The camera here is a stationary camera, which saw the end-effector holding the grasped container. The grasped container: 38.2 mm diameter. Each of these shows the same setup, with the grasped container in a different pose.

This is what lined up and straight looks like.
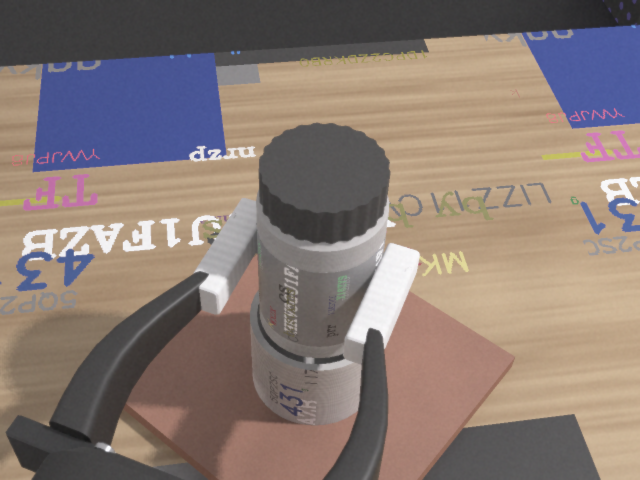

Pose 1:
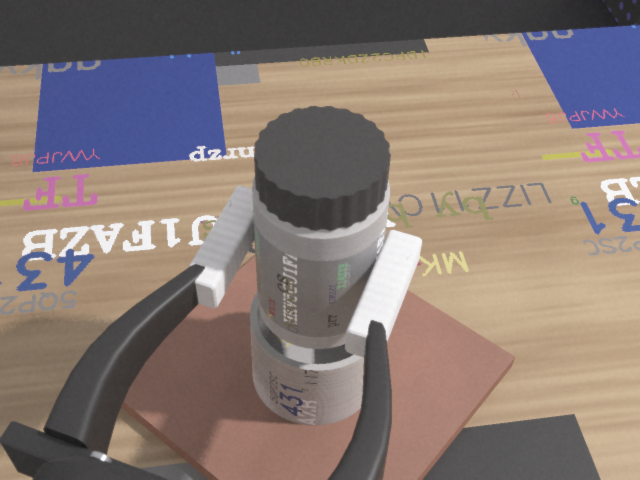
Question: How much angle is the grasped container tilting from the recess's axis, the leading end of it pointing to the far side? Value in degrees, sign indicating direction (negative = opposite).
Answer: 1
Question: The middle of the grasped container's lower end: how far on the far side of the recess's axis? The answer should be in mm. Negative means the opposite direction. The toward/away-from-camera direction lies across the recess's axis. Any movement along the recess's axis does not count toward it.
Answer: -2.3
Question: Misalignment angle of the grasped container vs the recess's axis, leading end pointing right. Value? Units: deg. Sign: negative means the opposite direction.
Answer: 1
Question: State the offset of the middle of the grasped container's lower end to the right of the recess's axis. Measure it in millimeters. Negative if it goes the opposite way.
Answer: -0.1
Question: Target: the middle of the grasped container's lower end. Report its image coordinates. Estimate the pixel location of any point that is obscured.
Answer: [317, 303]
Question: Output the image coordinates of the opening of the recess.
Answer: [317, 313]
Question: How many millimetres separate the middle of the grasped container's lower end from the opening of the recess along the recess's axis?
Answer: 8.6 mm

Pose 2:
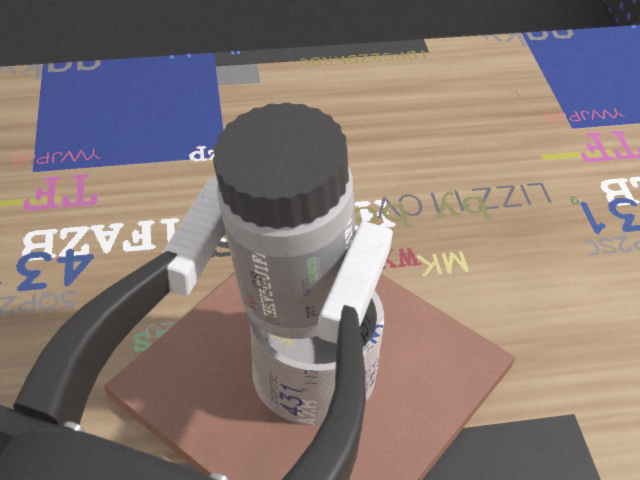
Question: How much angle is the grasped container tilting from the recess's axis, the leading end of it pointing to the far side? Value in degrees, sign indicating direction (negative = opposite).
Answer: 3
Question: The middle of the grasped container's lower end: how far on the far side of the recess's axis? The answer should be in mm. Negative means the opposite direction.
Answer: 3.0
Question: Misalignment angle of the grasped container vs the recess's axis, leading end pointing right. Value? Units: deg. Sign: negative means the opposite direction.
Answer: 5
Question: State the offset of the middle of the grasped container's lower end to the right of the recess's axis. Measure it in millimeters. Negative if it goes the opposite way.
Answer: -5.9
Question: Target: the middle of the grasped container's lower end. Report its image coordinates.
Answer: [300, 292]
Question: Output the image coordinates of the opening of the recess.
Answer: [317, 313]
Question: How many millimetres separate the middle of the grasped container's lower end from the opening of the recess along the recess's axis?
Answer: 7.0 mm
